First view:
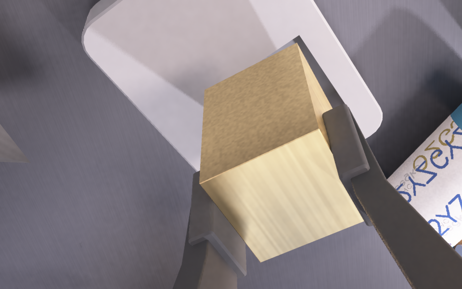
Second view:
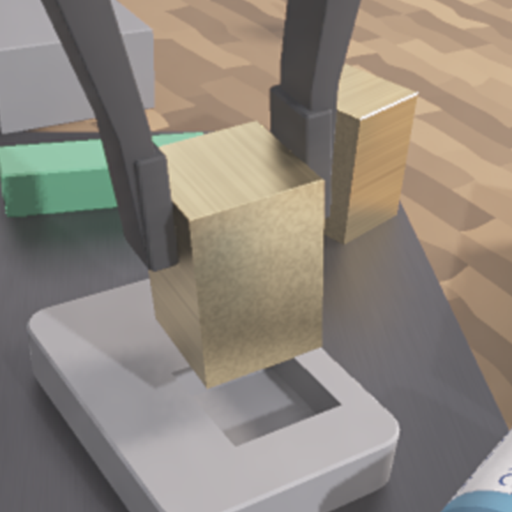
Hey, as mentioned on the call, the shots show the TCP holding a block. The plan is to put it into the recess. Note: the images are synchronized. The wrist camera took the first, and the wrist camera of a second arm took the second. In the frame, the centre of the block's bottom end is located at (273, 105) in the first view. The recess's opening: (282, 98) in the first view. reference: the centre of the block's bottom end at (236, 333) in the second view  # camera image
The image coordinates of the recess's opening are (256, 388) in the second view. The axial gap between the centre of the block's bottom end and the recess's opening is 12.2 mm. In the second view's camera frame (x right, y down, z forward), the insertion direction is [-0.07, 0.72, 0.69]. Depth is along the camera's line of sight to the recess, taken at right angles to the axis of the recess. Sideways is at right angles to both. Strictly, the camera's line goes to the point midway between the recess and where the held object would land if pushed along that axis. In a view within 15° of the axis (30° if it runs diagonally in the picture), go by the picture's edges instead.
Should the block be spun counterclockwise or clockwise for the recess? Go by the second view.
Counterclockwise
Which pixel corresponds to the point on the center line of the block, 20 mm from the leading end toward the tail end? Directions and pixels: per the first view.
(279, 146)
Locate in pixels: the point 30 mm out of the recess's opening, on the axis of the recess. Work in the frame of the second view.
(263, 278)
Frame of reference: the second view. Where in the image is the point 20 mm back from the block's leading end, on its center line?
(231, 257)
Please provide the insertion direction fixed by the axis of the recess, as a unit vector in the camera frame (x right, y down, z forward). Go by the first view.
[-0.10, -0.54, 0.84]
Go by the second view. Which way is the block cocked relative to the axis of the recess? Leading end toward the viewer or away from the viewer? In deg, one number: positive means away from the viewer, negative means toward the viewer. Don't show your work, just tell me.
2
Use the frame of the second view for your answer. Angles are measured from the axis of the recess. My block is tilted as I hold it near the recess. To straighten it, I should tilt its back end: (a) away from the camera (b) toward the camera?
a
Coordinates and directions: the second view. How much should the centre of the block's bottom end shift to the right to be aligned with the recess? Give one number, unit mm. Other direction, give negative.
5.1
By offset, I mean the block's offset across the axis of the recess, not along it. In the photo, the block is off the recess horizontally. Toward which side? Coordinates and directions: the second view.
The left side
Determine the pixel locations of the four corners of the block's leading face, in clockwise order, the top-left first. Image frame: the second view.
(155, 319), (263, 283), (321, 347), (207, 389)
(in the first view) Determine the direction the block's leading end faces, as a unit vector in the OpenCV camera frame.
[-0.01, -0.57, 0.82]
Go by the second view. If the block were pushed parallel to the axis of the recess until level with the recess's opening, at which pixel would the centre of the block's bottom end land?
(235, 375)
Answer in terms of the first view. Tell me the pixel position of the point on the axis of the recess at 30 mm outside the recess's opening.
(303, 152)
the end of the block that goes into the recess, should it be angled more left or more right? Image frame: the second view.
left
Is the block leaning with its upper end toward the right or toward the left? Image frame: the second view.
Its upper end is leaning toward the left.
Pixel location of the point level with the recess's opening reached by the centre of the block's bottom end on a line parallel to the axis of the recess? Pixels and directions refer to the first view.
(266, 85)
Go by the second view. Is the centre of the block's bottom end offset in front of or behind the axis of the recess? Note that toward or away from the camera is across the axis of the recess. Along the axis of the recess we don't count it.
behind
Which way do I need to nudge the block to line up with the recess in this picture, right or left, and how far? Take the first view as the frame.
Right, 3.4 mm
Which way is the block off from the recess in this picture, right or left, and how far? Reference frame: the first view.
Left, 3.4 mm
